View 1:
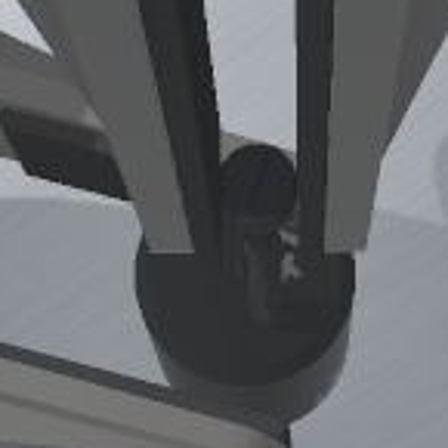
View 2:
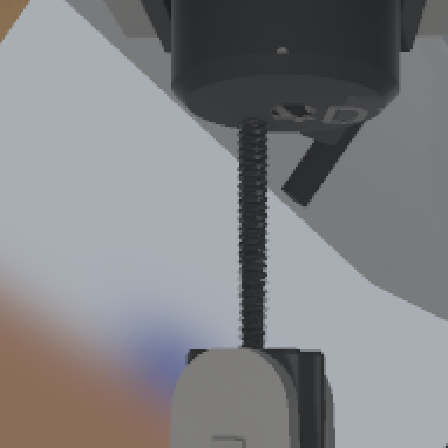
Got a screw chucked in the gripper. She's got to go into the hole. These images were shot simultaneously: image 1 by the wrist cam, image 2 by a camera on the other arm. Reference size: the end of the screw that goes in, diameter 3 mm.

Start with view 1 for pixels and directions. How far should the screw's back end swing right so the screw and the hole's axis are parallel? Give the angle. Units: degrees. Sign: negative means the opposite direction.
-0.1

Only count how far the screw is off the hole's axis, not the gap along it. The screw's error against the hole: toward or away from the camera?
Toward

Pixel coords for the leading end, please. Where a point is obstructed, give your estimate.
[267, 310]

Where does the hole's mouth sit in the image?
[260, 267]

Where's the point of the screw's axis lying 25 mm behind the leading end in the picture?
[258, 189]

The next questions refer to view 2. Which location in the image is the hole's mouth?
[292, 110]

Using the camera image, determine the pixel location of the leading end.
[252, 122]

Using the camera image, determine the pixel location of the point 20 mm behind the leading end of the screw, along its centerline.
[252, 332]

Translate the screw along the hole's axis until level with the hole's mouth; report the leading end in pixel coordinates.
[252, 116]

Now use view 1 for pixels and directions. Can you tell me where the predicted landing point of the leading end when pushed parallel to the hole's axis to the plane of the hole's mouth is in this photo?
[267, 312]

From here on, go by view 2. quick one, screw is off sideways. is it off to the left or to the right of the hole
to the left

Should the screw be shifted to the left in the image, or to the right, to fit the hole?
It should be shifted to the right.
